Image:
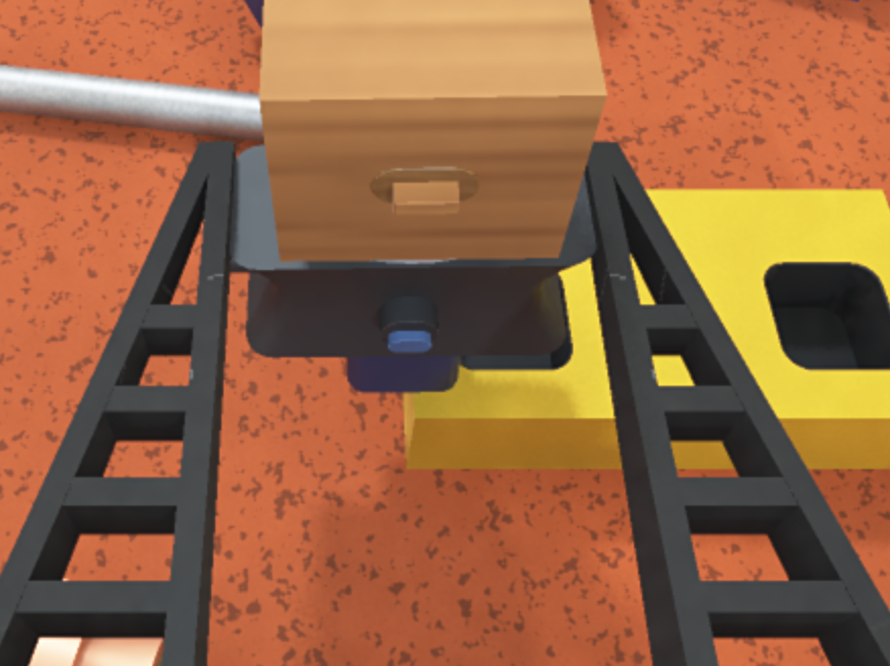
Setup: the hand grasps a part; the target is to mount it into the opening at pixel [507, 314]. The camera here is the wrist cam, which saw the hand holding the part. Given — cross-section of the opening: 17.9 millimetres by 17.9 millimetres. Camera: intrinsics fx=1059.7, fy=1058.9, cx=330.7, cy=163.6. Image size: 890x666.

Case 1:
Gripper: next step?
Move the part 14.5 mm to the right and 11.6 mm away from the viewer. Then guide it straight in.
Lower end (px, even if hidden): (400, 343)
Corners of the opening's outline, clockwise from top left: (445, 264), (558, 264), (573, 368), (452, 368)
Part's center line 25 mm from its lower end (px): (406, 257)
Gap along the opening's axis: 5.6 mm
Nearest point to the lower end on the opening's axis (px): (512, 297)
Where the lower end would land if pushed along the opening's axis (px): (398, 360)
